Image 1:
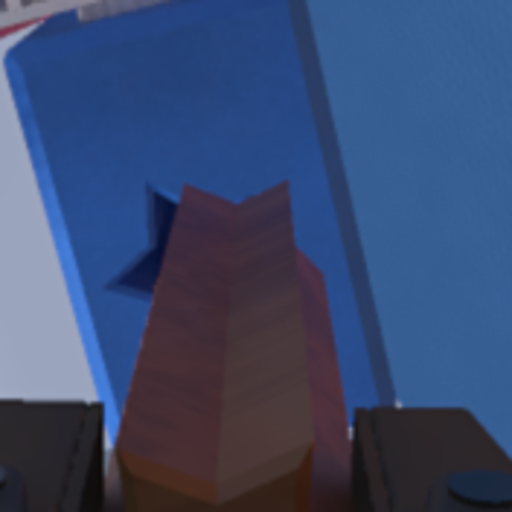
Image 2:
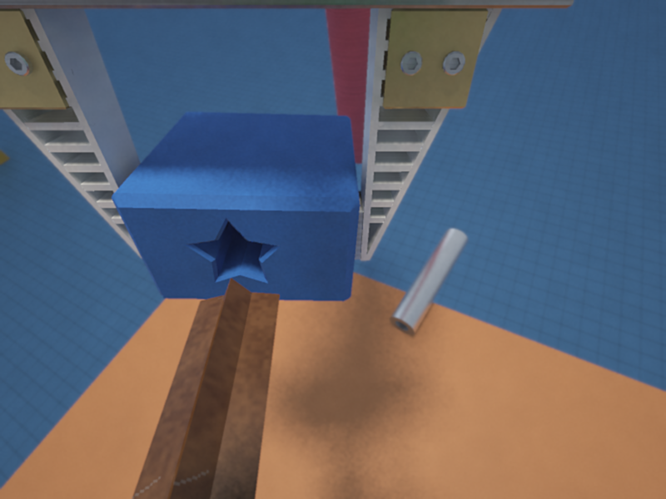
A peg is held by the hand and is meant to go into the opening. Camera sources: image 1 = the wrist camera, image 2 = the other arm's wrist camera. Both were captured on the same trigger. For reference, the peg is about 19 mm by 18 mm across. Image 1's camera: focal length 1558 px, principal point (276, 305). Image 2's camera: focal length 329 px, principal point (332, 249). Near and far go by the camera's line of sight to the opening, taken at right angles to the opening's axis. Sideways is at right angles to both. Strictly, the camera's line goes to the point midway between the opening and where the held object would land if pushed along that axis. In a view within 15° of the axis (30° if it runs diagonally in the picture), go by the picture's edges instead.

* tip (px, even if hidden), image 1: (239, 249)
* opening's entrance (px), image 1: (200, 265)
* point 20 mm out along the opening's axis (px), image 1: (195, 311)
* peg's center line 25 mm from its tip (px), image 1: (236, 305)
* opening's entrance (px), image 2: (235, 256)
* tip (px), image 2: (244, 302)
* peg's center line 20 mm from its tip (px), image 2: (226, 383)
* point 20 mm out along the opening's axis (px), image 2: (214, 323)
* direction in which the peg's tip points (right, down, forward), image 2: [-0.03, -0.67, 0.74]
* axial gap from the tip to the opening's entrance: 10.1 mm
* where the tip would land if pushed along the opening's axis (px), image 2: (251, 272)
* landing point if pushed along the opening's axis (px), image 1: (239, 229)
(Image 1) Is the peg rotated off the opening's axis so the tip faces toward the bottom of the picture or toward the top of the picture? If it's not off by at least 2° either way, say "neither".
neither
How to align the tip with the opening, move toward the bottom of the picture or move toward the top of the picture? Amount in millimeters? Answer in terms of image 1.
4.5 mm down
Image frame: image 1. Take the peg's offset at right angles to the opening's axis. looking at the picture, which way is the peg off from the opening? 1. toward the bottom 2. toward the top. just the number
2
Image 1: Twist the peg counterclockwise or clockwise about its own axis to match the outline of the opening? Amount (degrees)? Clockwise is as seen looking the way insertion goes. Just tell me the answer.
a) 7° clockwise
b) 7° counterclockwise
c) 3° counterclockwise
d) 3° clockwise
a
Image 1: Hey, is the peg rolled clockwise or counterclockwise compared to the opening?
counterclockwise
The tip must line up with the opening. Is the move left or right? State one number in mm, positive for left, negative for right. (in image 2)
5.0
